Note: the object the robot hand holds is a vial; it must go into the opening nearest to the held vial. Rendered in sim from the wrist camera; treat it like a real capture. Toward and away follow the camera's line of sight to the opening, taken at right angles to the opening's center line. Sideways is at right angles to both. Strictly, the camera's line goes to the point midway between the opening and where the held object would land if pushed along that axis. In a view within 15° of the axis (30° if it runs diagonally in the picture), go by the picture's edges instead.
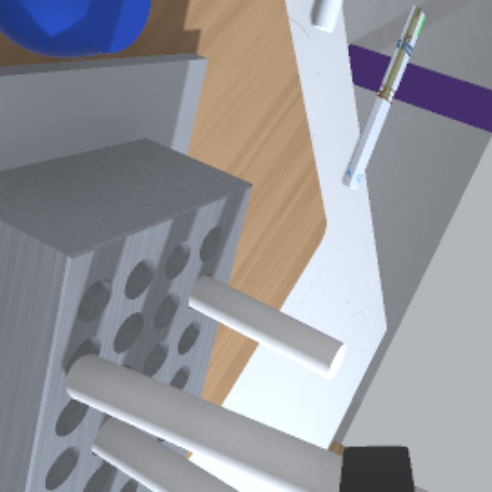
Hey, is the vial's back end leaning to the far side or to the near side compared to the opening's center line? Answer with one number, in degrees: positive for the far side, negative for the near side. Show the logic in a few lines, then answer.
If it were straight, the vial would be seen about 60° from end-on
It's seen about 52° from end-on
Its back end leans 60 - 52 = 8° to the near side, so its tip points to the far side
So: -8

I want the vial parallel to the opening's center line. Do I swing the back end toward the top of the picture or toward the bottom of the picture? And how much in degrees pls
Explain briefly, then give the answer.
Tip at [81, 374]
50 mm back along its center line: [271, 456]
If it were straight, that would be at [269, 488]
The difference has a component of 28.3 px toward the top of the picture
At about 5.68 px/mm, that's 28.3 / 5.68 = 5.0 mm
Its back end leans asin(5.0 / 50) = 6° that way, so its tip points toward the bottom of the picture
So: down, 6°
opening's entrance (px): [84, 358]
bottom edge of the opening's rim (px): [69, 380]
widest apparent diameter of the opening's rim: 52 px
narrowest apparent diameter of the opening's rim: 23 px
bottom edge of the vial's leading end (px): [70, 394]
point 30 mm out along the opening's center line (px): [189, 421]
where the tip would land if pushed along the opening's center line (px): [72, 369]
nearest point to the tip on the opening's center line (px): [92, 363]
